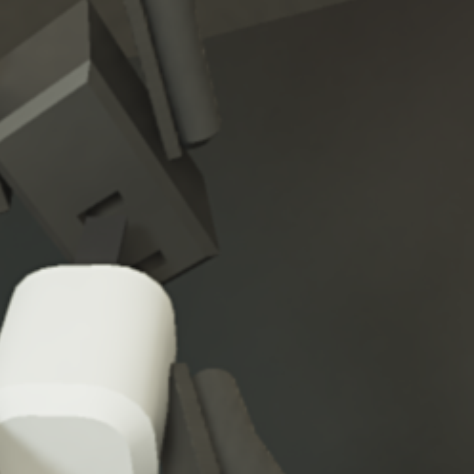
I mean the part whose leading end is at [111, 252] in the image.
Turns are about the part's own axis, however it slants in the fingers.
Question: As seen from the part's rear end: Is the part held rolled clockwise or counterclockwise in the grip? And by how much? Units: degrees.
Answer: 12° counterclockwise
